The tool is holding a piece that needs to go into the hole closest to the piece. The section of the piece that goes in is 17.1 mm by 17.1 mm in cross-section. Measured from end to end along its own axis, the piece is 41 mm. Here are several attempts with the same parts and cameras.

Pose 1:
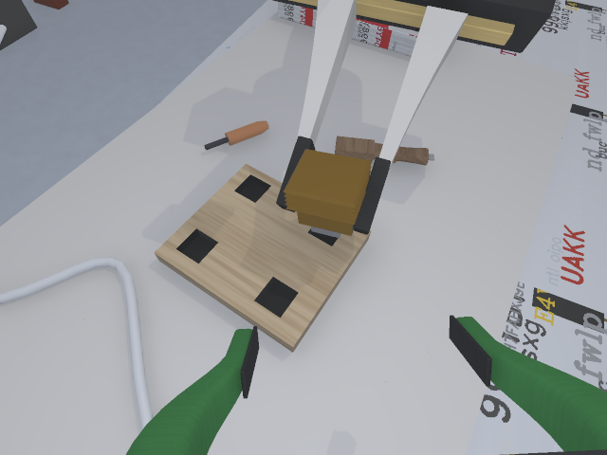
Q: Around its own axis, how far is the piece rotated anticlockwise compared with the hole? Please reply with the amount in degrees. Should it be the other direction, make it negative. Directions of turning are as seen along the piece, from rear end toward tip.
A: 13.6

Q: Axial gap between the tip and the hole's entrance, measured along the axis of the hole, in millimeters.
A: 8.4 mm

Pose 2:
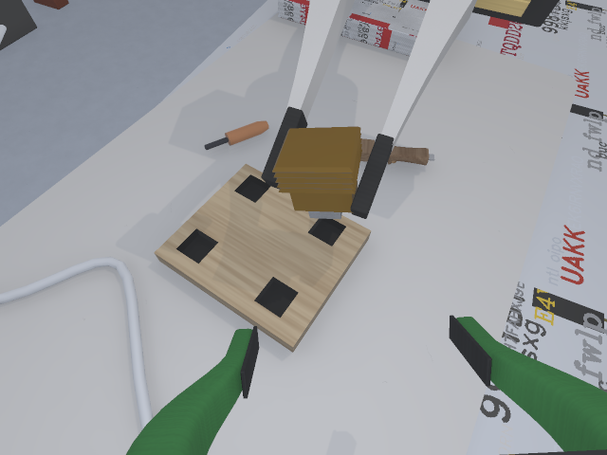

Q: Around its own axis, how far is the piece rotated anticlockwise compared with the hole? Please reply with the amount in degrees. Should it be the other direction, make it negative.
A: 22.0

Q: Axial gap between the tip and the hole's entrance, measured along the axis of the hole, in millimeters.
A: 25.7 mm

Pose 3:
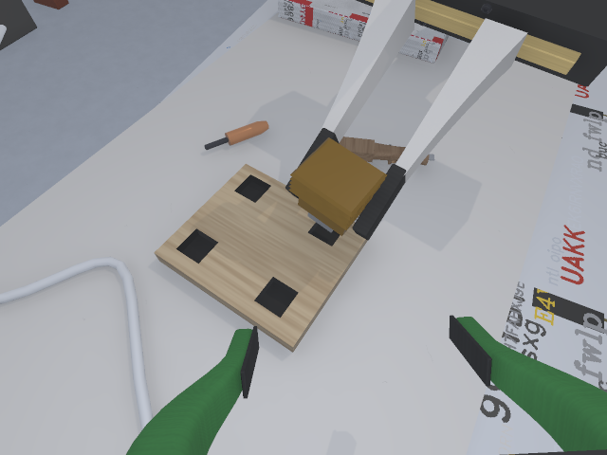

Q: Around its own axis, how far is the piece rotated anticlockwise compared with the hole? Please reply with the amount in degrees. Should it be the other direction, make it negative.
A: -4.0

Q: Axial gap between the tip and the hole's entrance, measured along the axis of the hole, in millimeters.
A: 11.6 mm

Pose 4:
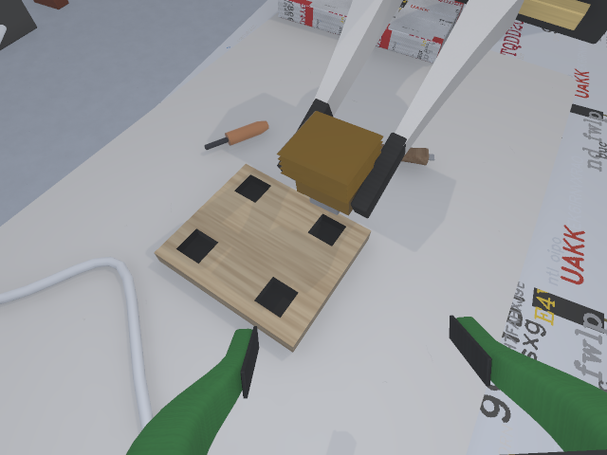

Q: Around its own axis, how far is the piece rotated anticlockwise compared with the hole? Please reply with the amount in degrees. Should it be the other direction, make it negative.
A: 0.0

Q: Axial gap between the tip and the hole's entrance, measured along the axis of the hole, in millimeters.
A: 30.5 mm

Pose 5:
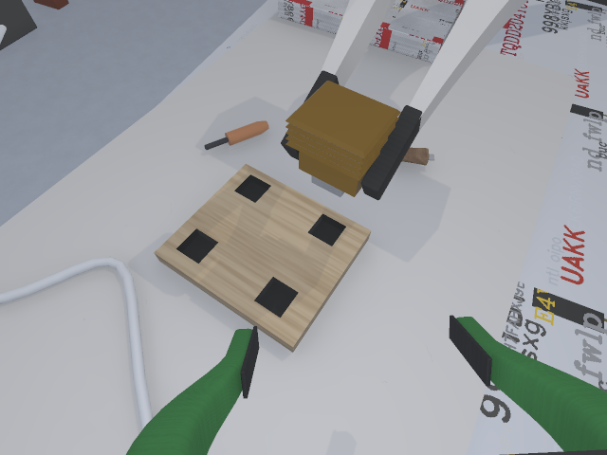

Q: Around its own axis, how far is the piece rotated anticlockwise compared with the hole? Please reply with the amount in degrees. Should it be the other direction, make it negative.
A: 0.0

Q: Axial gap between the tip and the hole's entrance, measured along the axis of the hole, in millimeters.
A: 45.8 mm

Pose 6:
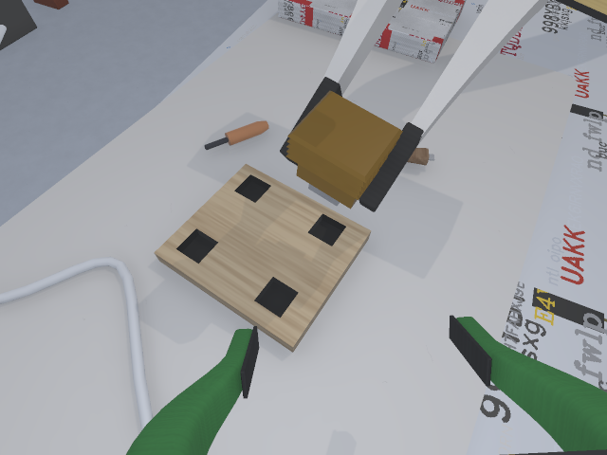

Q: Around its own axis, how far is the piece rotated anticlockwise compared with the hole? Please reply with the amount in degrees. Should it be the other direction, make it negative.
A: 0.0

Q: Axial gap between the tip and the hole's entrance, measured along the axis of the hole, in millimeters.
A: 43.1 mm

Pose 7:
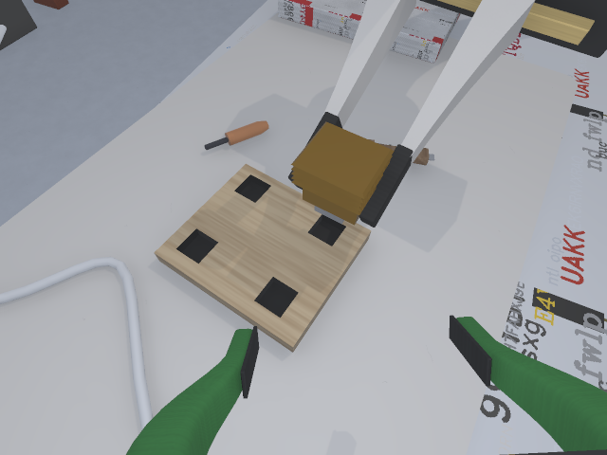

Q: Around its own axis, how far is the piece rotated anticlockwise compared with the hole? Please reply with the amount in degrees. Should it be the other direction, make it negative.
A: 2.8

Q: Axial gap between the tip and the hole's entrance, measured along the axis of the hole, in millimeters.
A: 24.6 mm

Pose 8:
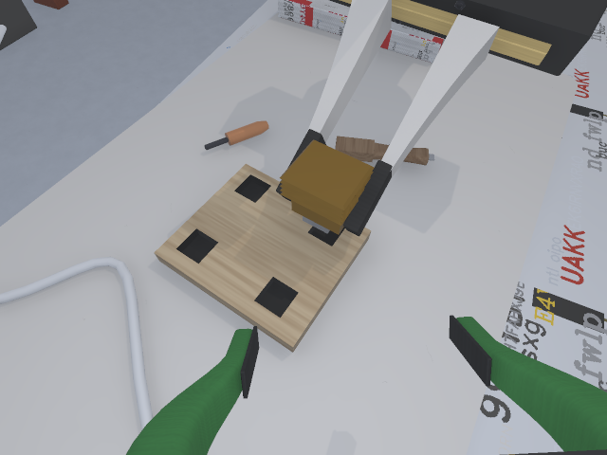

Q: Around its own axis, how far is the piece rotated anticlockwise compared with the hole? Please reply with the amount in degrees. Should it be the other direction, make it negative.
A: 1.6

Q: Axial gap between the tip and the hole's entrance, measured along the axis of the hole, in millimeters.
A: 9.1 mm
